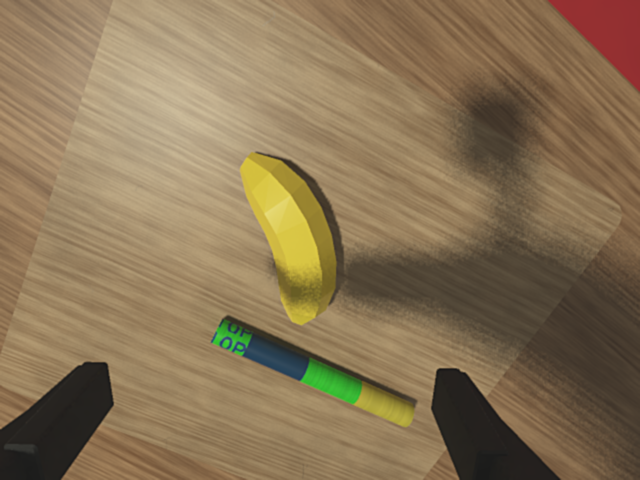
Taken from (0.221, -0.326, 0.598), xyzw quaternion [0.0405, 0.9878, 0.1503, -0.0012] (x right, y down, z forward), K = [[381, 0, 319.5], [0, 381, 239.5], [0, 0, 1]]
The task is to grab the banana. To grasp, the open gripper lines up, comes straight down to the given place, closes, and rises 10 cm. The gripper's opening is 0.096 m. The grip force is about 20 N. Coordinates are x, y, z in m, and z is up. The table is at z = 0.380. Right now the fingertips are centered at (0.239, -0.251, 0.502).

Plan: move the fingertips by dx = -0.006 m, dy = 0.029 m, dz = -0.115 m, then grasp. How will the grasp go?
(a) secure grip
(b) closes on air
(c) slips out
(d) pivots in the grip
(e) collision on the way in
a

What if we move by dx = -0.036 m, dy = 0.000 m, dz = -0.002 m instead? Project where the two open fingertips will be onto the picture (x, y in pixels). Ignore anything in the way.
(233, 369) and (547, 374)

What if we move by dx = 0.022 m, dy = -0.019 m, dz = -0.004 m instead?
(29, 326) and (355, 333)

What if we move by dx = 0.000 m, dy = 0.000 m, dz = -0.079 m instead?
(192, 279) and (386, 283)

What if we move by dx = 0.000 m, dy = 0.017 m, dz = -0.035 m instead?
(166, 362) and (407, 366)

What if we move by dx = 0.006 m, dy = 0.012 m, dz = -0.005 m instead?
(109, 407) and (409, 412)
